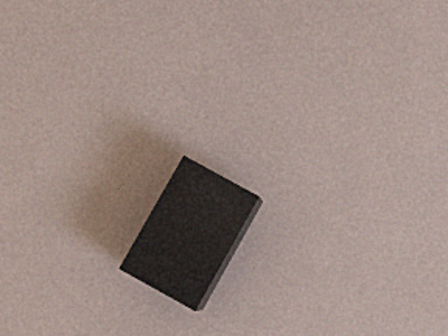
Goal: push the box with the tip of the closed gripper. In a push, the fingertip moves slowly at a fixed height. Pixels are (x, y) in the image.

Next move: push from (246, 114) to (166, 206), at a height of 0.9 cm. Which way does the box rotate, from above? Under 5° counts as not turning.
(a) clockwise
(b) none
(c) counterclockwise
c
